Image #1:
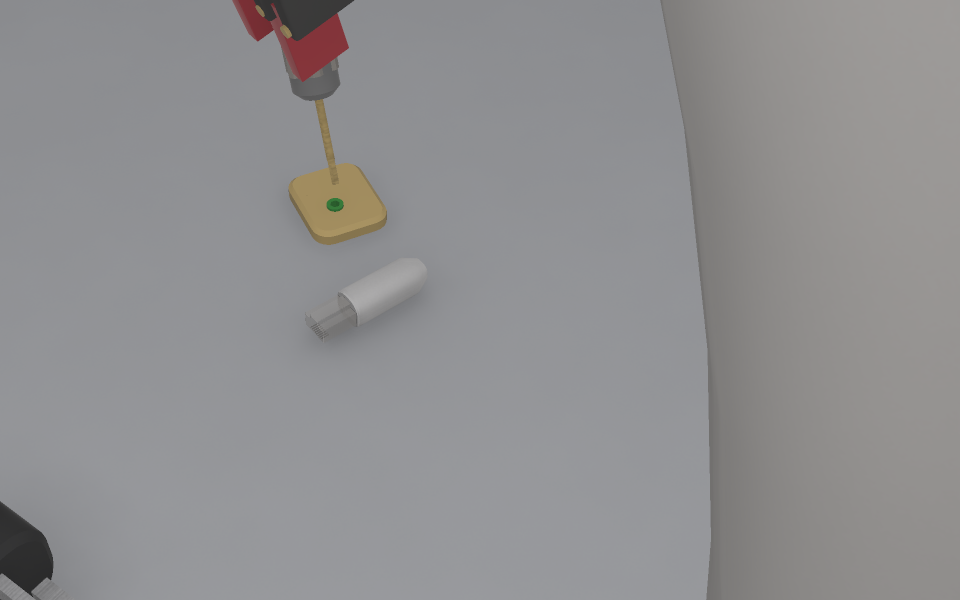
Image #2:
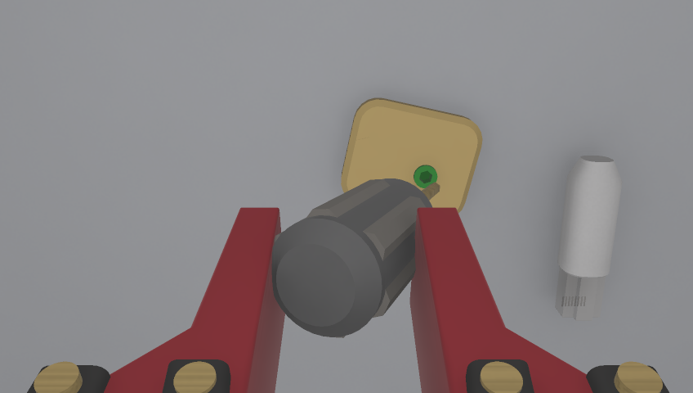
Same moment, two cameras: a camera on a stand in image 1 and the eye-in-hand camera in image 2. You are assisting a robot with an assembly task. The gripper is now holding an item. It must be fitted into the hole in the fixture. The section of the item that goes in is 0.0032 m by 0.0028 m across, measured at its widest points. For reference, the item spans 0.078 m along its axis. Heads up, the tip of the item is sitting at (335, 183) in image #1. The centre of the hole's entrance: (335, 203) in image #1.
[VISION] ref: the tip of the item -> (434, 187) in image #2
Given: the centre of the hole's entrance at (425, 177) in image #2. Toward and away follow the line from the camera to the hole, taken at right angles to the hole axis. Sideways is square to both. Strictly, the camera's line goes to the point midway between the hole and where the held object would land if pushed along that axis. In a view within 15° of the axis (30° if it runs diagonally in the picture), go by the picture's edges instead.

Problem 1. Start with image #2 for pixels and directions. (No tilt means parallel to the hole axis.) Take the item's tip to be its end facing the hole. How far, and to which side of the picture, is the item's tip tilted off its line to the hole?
16° to the right

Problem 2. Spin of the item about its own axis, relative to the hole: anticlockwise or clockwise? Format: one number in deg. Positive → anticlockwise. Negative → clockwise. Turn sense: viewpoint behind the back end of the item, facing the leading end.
12

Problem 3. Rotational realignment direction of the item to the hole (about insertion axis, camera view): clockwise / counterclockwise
clockwise

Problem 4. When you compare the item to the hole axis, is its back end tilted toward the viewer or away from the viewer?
Toward

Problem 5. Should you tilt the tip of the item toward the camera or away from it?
toward
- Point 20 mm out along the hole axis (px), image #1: (333, 166)
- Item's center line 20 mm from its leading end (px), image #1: (326, 135)
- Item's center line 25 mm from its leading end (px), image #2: (410, 207)
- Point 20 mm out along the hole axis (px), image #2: (435, 196)
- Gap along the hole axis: 11.9 mm
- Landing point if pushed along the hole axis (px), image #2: (429, 176)
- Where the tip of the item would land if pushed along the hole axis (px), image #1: (336, 204)

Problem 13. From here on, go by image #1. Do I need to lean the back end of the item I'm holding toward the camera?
Yes.

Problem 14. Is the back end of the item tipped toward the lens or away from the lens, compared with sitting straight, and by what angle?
Away from the lens, 20°
